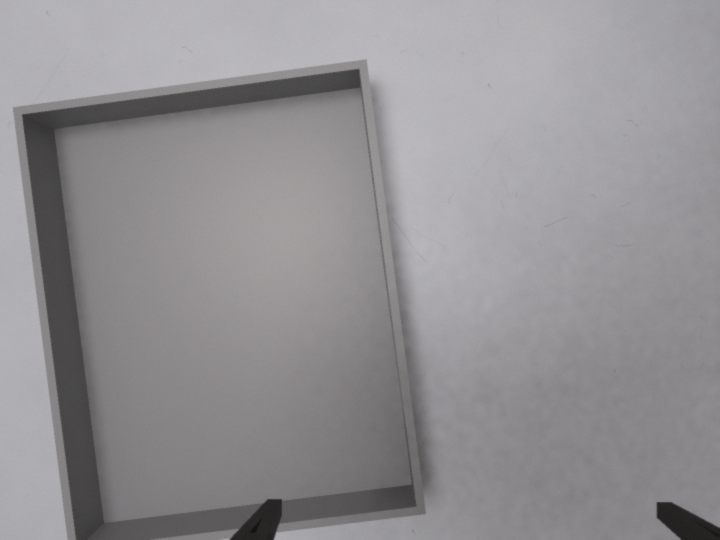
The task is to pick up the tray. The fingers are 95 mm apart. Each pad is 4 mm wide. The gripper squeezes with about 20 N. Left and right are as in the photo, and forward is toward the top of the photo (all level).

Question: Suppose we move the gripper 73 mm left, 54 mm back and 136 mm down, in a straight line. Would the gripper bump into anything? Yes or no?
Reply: Yes
